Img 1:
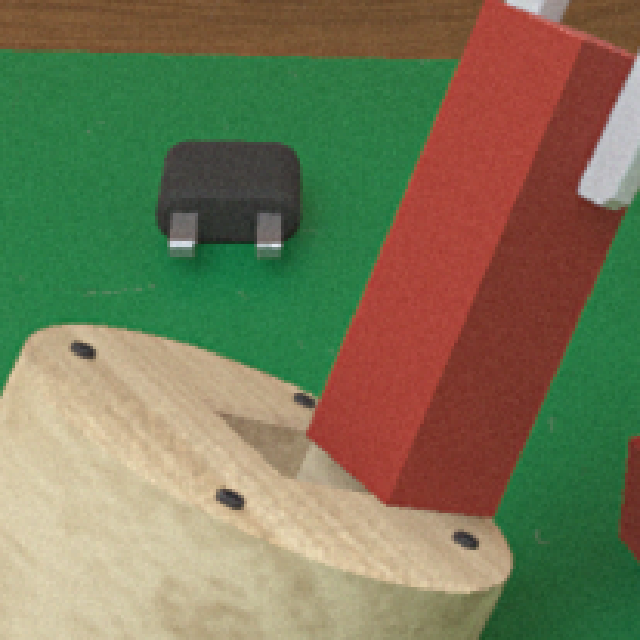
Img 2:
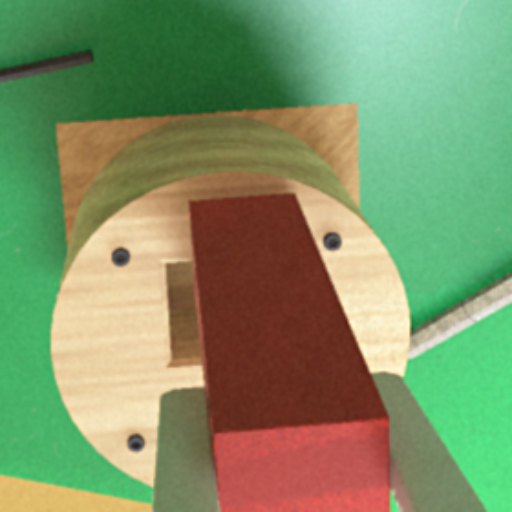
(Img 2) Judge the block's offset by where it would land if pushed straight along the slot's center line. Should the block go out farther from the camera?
Yes
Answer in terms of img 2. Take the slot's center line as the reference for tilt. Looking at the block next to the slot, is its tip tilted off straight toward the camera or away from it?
Its tip is tilted off toward the camera.
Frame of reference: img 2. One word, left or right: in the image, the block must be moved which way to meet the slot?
left
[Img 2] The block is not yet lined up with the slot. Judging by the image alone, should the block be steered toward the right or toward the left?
Toward the left
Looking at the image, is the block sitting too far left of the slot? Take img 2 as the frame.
No
